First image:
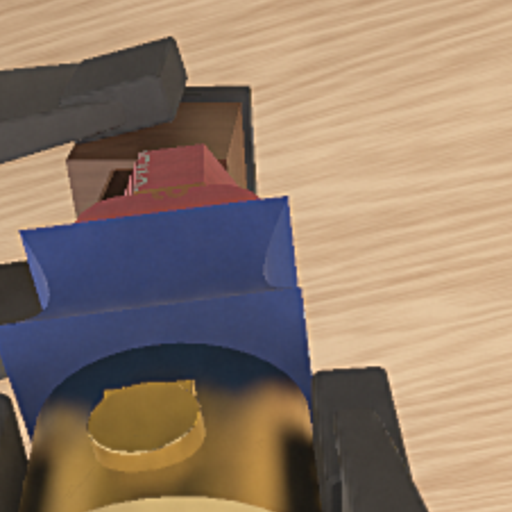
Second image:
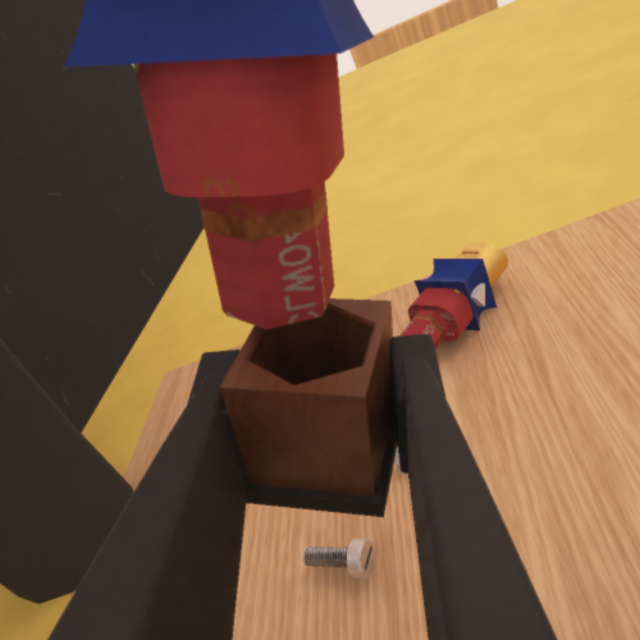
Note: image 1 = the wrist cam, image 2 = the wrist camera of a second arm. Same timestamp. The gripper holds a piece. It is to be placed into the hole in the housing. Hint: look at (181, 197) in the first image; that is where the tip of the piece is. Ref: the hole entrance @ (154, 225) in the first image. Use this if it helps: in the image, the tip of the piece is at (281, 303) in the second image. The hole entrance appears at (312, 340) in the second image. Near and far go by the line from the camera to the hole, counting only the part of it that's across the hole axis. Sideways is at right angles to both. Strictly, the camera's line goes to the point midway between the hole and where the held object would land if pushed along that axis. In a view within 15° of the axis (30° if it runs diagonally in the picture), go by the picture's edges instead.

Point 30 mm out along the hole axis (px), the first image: (121, 322)
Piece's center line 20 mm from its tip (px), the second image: (263, 188)
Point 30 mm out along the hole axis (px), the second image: (282, 164)
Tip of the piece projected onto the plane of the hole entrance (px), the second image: (284, 319)
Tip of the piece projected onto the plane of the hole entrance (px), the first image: (184, 188)

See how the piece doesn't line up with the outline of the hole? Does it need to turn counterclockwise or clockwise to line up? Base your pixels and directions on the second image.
clockwise

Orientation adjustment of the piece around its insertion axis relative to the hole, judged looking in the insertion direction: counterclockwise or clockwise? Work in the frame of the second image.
clockwise

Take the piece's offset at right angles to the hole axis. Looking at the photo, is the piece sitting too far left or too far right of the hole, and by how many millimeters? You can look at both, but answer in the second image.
Too far left, 4.1 mm

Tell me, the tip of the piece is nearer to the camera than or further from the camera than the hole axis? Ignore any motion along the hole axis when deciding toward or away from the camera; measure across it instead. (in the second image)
Further

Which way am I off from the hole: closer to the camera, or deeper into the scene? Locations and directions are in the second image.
Deeper into the scene.

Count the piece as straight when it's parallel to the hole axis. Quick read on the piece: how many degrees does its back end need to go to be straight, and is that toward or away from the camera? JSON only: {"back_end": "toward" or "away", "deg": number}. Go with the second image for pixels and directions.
{"back_end": "toward", "deg": 7}

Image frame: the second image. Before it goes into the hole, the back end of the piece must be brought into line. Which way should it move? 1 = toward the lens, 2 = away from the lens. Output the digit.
1

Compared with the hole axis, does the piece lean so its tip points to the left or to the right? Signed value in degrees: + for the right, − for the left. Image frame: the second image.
-2

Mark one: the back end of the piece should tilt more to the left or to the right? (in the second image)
left
